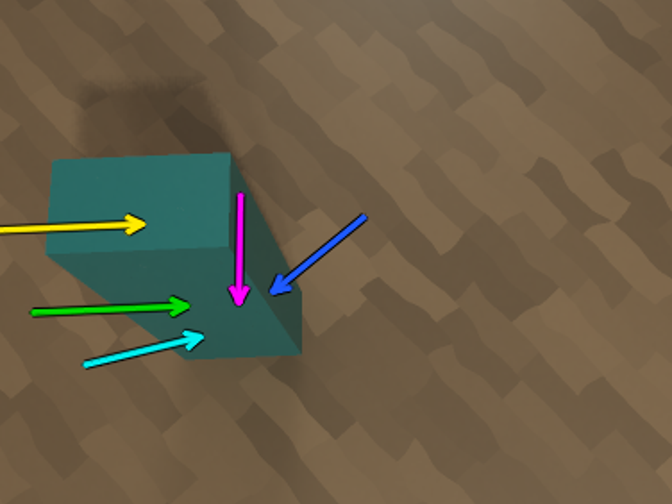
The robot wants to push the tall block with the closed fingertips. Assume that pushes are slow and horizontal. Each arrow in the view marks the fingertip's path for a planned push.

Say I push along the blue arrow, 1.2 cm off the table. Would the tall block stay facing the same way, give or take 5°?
No
